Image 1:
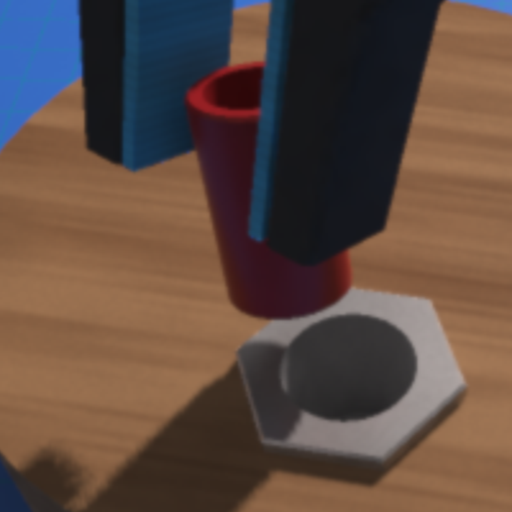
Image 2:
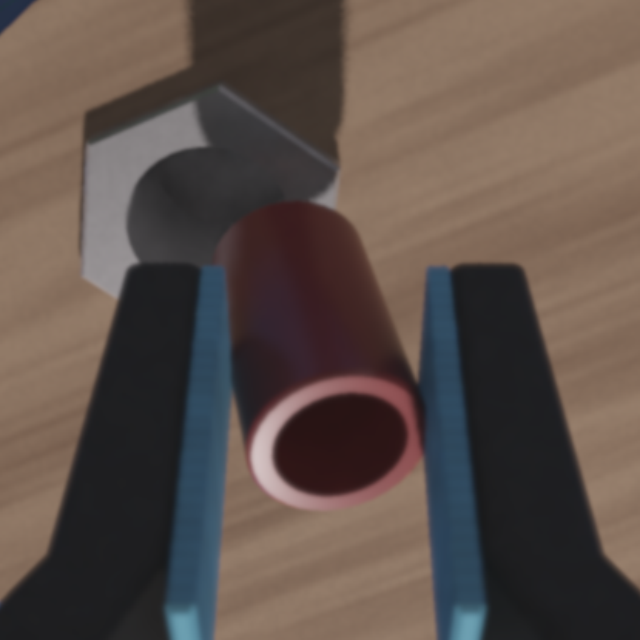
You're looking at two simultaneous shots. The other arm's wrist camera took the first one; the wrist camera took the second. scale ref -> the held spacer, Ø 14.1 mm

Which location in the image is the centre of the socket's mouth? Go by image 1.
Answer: (348, 366)

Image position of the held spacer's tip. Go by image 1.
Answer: (290, 284)

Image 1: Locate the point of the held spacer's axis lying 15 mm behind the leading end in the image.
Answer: (268, 162)

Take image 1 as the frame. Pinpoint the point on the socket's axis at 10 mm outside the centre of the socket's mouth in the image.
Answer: (340, 309)

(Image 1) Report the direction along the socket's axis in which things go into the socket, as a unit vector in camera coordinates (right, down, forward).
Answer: [0.00, 0.56, 0.83]

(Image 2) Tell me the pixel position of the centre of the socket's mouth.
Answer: (208, 224)

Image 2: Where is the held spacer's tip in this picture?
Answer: (288, 266)

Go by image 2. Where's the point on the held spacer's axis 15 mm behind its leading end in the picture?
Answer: (319, 374)

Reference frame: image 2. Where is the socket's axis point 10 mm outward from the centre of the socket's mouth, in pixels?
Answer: (197, 267)

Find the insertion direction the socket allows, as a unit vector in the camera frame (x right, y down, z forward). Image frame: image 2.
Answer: [0.00, -0.36, 0.93]

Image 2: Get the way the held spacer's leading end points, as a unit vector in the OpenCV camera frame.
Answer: [-0.19, -0.52, 0.83]

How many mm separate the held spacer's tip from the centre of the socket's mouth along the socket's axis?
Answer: 8.2 mm

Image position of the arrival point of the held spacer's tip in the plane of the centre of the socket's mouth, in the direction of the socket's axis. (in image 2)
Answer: (290, 231)

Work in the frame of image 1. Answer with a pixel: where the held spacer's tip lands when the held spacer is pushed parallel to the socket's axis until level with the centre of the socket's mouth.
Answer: (299, 331)

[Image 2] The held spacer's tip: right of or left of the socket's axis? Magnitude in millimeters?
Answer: 8.0 mm right

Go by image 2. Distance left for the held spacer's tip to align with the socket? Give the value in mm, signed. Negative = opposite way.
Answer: +8.0

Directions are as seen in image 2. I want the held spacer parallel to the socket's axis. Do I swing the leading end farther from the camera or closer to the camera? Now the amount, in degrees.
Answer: 9° farther

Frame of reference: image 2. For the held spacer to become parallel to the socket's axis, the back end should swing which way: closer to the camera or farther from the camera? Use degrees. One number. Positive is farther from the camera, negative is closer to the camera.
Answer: -9

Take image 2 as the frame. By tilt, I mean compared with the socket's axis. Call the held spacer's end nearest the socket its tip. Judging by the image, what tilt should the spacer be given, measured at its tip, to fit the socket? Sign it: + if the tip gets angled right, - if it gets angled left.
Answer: 13°

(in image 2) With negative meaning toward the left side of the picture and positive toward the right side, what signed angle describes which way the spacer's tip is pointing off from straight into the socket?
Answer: -13°

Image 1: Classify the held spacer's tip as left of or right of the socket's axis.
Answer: Left

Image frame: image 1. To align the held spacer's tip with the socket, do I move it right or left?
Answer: Right

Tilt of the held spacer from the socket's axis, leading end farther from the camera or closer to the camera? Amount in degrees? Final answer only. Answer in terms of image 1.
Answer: 16° closer

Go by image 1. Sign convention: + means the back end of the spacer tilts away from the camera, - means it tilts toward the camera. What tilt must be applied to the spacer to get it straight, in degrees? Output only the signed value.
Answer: -16
